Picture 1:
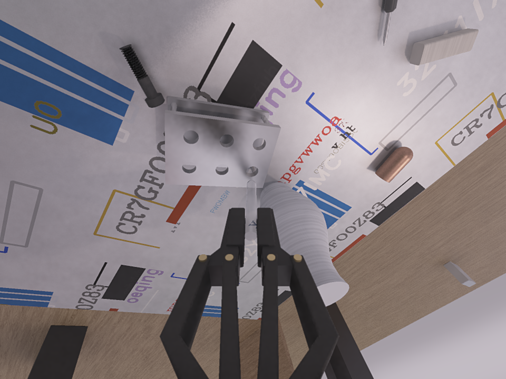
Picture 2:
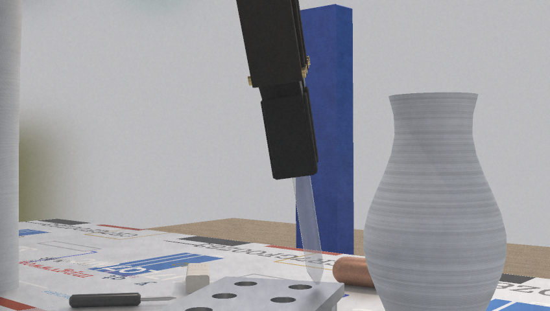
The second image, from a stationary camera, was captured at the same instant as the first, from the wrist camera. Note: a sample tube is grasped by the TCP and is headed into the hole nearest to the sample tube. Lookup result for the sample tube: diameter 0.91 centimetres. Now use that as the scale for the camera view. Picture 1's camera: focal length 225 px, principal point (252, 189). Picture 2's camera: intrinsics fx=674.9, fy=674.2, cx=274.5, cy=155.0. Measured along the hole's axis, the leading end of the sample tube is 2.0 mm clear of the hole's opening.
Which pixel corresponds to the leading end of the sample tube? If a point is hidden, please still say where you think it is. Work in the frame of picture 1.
(251, 180)
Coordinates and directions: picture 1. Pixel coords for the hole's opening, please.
(252, 171)
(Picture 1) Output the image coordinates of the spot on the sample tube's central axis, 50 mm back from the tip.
(251, 209)
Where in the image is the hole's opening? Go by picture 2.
(300, 287)
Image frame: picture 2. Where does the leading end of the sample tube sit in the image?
(317, 283)
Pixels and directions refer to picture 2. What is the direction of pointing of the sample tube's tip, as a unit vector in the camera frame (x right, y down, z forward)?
[0.16, 0.96, 0.22]
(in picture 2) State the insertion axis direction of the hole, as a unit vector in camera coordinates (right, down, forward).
[0.01, 1.00, 0.02]
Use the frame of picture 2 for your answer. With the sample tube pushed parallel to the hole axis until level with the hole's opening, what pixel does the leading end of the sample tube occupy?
(317, 287)
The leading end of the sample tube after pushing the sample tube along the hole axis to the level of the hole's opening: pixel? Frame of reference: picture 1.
(251, 179)
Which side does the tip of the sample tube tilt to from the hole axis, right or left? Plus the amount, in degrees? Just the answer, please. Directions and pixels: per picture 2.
Right, 8 deg
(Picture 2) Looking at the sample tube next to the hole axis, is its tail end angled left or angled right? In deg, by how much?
Left, 8 deg
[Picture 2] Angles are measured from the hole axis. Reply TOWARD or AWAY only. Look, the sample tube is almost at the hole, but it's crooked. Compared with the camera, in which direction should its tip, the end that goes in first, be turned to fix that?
TOWARD
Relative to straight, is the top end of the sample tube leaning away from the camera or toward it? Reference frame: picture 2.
It leans 13 degrees toward the camera.
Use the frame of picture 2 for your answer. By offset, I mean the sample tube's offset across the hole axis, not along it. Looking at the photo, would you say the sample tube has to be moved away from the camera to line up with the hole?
Yes
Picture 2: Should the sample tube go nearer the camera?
No
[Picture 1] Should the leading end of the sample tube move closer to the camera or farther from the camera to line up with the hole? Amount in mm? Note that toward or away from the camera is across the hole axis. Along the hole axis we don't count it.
Closer, 8 mm
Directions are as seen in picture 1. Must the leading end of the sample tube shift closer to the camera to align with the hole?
Yes
